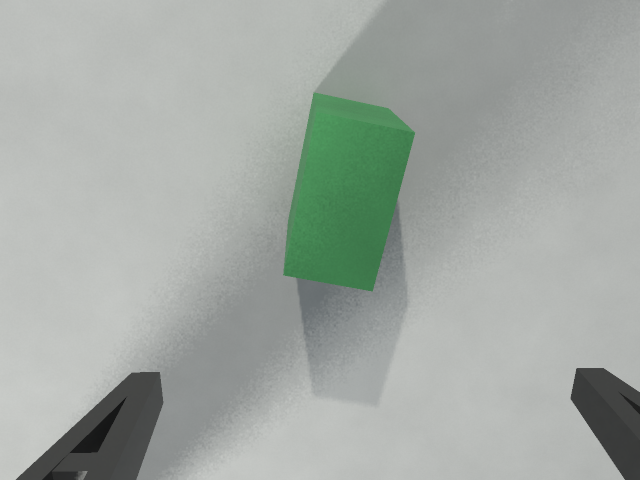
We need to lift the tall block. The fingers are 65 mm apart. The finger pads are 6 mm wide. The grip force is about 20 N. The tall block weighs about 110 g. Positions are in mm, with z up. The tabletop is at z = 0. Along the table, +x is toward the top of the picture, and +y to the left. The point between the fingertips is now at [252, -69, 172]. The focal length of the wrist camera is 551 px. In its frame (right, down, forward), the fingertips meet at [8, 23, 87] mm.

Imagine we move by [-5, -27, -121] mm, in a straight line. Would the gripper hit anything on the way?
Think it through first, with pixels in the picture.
Path of the gripper's tip: [369, 385] to [406, 199]
Height above the table: 172 mm to 51 mm
After 113 mm, a finger hits the tall block at [299, 199].
Answer: Yes.
